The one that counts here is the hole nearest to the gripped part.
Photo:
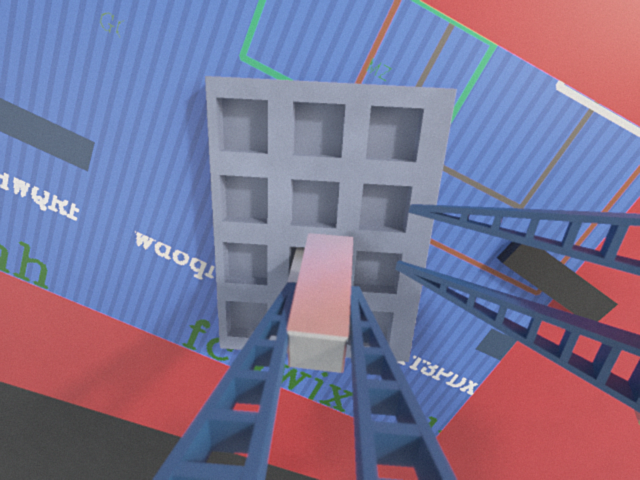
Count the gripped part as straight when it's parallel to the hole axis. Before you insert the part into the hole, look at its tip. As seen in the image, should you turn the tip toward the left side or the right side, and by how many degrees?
The left side, 2 degrees
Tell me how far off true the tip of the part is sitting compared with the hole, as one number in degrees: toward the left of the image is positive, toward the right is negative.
-2°
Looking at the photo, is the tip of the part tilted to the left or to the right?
To the right.
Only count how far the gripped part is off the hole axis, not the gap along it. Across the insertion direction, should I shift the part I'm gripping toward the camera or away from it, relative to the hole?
I should shift it toward the camera.
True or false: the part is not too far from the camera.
False
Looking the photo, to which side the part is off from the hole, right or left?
Right
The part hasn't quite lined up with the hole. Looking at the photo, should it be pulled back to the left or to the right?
It should be pulled back to the left.
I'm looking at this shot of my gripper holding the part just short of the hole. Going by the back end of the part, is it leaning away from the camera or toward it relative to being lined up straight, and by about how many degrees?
Away from the camera, 17°
